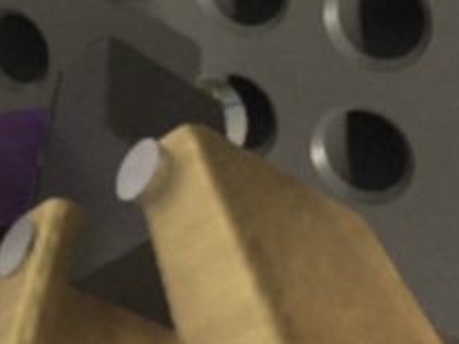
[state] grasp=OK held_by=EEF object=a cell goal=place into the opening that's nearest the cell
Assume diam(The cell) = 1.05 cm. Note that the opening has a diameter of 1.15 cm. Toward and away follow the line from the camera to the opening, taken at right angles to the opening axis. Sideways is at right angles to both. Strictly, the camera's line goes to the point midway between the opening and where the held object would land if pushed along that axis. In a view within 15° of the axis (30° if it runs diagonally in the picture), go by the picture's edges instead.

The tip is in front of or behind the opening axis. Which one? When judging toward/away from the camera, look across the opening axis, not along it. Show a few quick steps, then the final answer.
Tip at (214, 119), opening at (231, 116)
Gap along the axis ≈ 7.4 mm
Pushed straight in, it lands at (240, 97)
Its miss has a component of 19.1 px toward the viewer
Scale that way ≈ 6.02 px/mm
Offset = 19.1 / 6.02 = 3.2 mm
Answer: In front
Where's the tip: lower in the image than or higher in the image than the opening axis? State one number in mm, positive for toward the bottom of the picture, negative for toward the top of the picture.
-1.2
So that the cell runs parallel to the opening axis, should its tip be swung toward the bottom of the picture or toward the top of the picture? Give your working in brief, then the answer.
Tip at (214, 119)
30 mm back along its center line: (33, 160)
If it were straight, that would be at (72, 245)
The difference has a component of 89.4 px toward the top of the picture
At about 10.09 px/mm, that's 89.4 / 10.09 = 8.9 mm
Its back end leans asin(8.9 / 30) = 17° that way, so its tip points toward the bottom of the picture
Answer: Up
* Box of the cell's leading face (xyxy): [184, 80, 246, 160]
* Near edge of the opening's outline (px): (257, 93)
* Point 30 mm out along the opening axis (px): (105, 231)
